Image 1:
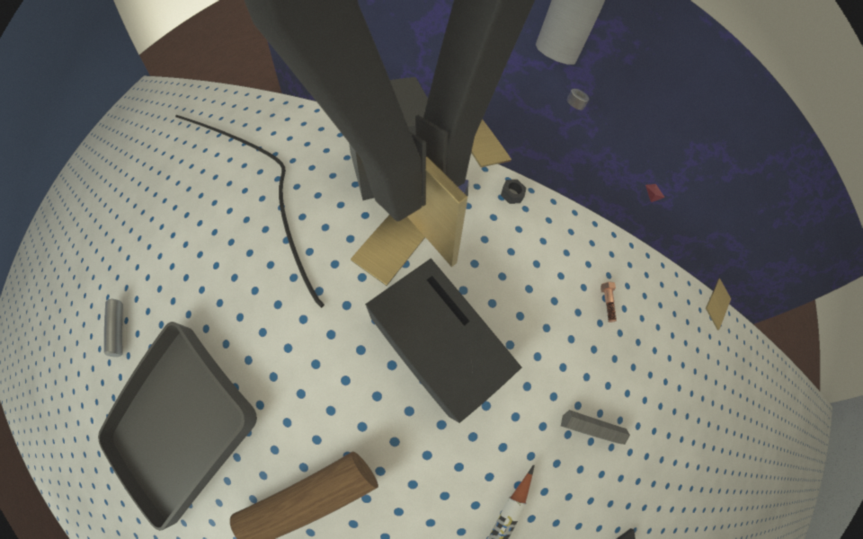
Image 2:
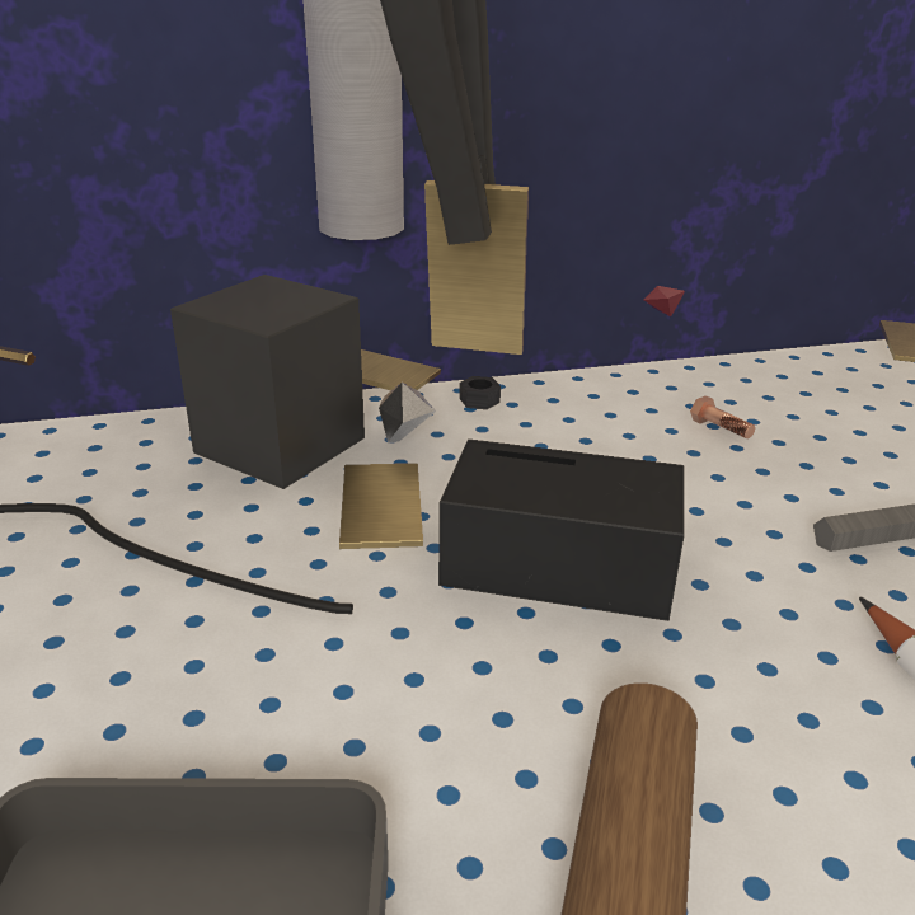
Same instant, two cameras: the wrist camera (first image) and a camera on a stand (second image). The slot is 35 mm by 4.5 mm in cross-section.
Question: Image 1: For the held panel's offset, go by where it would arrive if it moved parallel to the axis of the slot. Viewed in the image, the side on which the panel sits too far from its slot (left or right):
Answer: Left
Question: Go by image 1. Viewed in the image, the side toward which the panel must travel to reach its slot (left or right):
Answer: Right
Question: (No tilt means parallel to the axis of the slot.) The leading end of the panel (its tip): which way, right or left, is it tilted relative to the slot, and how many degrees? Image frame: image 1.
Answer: Right, 5°
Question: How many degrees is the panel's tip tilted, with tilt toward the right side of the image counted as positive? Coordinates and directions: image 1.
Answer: 5°
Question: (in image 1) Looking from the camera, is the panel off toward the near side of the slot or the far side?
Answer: Far side
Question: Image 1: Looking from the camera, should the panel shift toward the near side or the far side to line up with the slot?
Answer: Near side
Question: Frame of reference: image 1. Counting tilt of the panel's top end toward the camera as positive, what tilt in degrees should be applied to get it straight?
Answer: -9°
